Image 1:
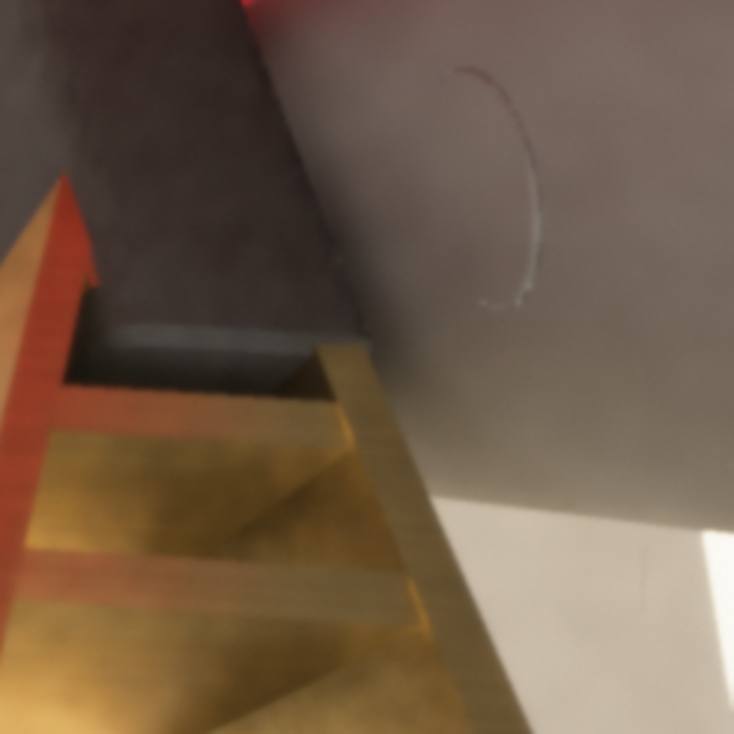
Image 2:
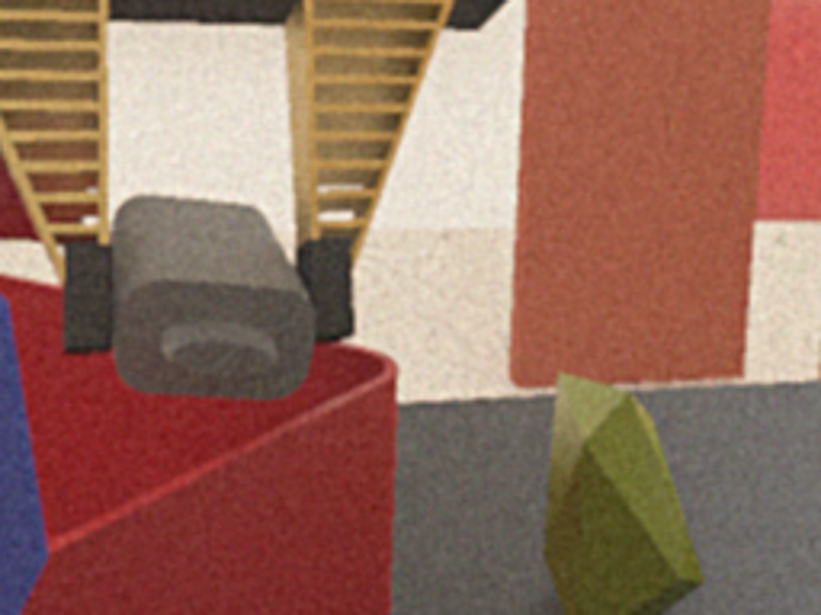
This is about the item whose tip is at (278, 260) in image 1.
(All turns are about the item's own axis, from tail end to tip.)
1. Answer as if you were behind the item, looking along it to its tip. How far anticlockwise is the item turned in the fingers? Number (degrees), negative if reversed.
+7
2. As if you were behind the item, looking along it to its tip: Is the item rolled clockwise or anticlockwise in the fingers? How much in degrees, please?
anticlockwise, 7°
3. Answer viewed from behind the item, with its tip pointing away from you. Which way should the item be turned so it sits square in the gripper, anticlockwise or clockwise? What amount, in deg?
clockwise, 7°
